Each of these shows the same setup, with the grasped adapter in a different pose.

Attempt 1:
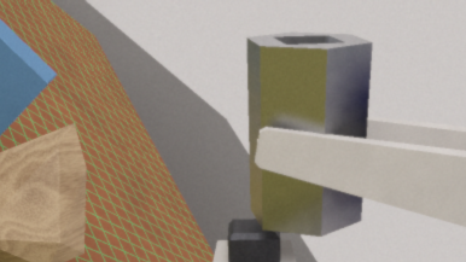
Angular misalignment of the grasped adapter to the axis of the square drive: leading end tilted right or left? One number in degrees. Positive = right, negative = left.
0
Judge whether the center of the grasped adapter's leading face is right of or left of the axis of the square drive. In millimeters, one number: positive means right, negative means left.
12.6
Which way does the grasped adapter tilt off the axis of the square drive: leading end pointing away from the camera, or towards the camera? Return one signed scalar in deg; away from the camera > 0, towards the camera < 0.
2
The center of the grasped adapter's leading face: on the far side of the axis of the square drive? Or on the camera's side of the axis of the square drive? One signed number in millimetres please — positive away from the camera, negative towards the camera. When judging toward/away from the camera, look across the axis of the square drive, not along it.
1.2
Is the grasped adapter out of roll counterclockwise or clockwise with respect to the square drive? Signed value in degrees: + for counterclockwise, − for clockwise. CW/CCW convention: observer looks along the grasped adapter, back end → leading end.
11
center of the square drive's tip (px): [253, 225]
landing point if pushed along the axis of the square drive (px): [304, 224]
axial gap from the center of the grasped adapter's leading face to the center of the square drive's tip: 2.1 mm

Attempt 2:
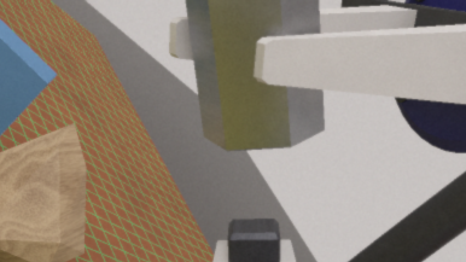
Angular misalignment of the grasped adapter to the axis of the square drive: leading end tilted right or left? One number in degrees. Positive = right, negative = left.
5
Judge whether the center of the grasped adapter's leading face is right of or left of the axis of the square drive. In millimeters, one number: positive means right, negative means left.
2.7
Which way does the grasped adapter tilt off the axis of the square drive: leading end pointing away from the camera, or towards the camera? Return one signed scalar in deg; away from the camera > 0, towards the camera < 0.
2
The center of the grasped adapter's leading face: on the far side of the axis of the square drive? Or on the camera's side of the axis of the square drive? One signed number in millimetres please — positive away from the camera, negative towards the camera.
-0.1
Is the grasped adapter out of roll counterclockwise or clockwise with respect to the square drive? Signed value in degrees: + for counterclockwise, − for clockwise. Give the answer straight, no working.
23
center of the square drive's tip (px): [253, 225]
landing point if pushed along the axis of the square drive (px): [264, 225]
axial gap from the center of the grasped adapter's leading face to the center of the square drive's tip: 22.1 mm

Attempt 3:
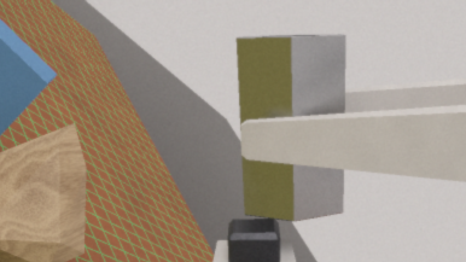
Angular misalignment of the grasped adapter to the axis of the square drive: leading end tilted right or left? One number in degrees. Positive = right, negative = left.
2
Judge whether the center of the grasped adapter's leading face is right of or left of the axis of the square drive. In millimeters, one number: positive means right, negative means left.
10.0
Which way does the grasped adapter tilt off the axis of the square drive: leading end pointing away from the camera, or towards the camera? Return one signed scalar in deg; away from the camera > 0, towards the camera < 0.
-4
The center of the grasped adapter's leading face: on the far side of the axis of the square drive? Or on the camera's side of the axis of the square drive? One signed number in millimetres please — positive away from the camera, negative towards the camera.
8.4
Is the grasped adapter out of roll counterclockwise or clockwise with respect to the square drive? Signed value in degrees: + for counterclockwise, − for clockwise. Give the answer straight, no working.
-3
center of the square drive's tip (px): [253, 225]
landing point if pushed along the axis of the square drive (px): [293, 214]
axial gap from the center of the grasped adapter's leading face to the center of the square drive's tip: 2.0 mm

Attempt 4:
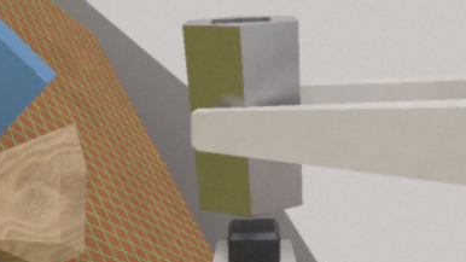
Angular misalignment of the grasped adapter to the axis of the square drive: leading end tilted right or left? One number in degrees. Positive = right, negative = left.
2
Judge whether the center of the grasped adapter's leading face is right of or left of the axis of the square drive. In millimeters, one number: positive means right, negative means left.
-0.4
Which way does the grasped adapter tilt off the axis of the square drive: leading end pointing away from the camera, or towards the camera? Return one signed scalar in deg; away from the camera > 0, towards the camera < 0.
0
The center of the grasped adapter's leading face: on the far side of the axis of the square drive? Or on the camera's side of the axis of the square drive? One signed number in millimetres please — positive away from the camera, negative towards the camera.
3.6
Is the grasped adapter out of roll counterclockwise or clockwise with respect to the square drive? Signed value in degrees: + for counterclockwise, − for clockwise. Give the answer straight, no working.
0
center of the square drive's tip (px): [253, 225]
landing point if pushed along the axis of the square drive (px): [251, 220]
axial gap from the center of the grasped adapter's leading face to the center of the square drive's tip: 5.7 mm
